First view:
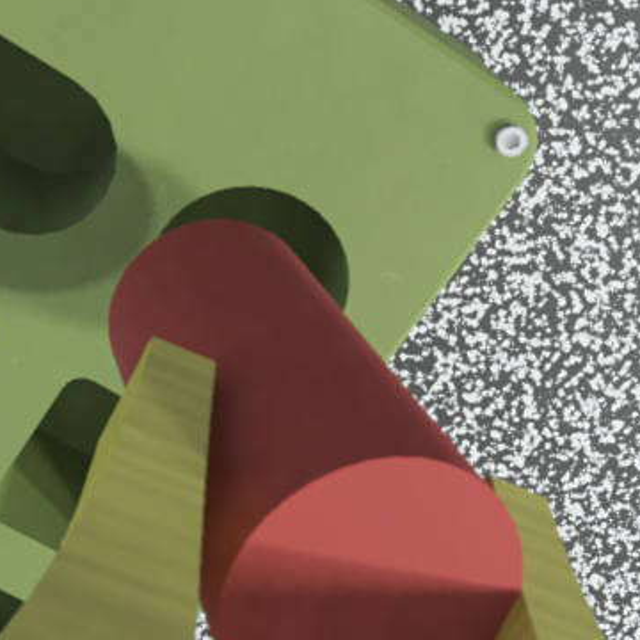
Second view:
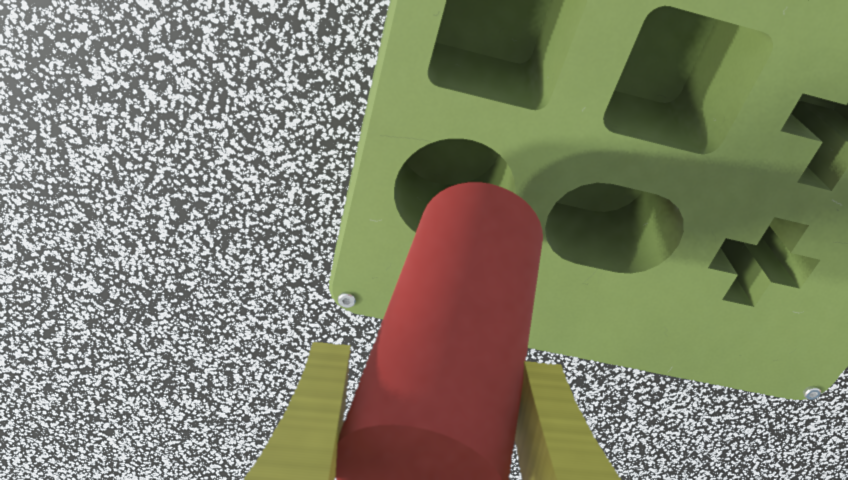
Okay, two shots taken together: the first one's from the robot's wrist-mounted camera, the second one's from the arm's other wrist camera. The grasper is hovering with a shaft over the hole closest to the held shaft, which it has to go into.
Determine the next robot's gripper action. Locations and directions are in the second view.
Tilt the shaft's rear end 13° right and 3° towards the camera, pivoting on its tip. Move the shaft 5.1 mm left and 0.9 mm towards the camera. Then push it straight in.
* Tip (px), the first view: (212, 318)
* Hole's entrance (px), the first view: (248, 283)
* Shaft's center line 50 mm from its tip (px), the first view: (333, 529)
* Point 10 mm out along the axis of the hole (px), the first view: (249, 311)
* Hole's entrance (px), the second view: (454, 193)
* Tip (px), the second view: (481, 234)
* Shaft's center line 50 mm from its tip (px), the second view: (432, 421)
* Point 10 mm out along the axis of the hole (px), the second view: (456, 216)
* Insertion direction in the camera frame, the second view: [0.00, -0.56, 0.83]
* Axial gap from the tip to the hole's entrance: 16.9 mm
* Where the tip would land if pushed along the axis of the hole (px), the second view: (476, 195)
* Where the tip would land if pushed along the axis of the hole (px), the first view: (214, 270)
